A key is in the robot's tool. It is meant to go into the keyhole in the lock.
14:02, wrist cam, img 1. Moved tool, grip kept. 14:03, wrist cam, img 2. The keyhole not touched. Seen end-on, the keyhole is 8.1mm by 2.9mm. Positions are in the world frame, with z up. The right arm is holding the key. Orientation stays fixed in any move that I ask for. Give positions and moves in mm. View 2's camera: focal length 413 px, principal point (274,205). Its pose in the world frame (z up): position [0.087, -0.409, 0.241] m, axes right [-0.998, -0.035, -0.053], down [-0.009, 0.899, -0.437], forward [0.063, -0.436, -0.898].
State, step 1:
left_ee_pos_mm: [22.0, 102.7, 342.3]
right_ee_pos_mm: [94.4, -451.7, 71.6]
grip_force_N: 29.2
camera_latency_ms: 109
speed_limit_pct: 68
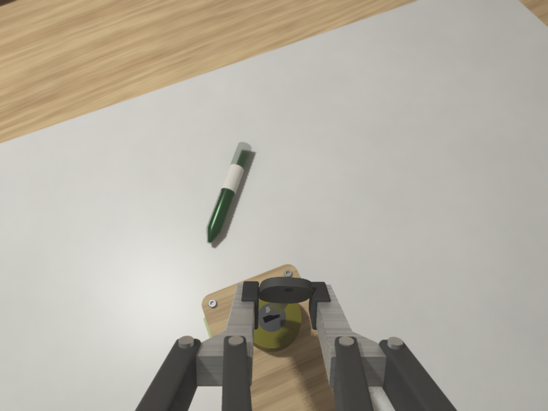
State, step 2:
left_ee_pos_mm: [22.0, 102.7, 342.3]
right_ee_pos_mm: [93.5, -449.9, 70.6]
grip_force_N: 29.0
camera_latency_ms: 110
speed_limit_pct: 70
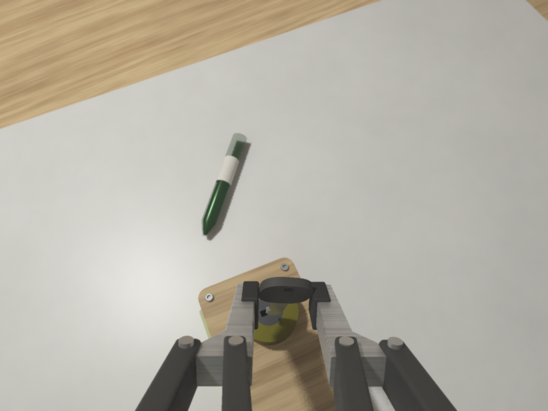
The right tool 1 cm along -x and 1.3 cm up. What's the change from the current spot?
[-10.0, 0.0, 13.0]

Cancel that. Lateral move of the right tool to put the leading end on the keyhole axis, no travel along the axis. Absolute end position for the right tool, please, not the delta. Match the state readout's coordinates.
[94.8, -452.2, 70.6]
